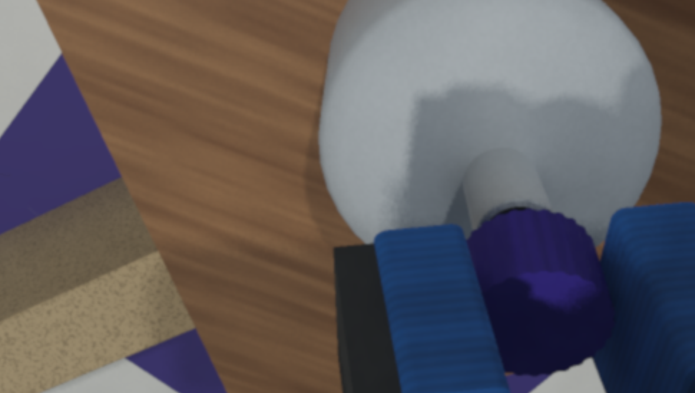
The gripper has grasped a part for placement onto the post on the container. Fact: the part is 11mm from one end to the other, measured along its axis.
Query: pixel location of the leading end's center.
(525, 262)
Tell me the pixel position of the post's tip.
(517, 236)
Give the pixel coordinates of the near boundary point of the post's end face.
(506, 201)
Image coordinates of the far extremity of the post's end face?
(527, 270)
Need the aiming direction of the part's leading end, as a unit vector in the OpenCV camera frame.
[0.03, -0.60, 0.80]
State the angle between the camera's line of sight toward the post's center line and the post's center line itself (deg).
31°
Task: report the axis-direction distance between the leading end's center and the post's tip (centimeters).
0.70 cm
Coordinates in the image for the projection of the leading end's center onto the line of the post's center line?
(525, 263)
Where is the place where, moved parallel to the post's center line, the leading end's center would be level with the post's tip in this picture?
(517, 235)
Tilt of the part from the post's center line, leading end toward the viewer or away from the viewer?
toward
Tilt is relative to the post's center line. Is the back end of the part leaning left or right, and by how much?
Left, 4°
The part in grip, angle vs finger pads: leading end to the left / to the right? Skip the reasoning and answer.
right
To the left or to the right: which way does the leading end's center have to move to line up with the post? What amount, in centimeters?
0.00 cm
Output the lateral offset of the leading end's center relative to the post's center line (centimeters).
0.02 cm
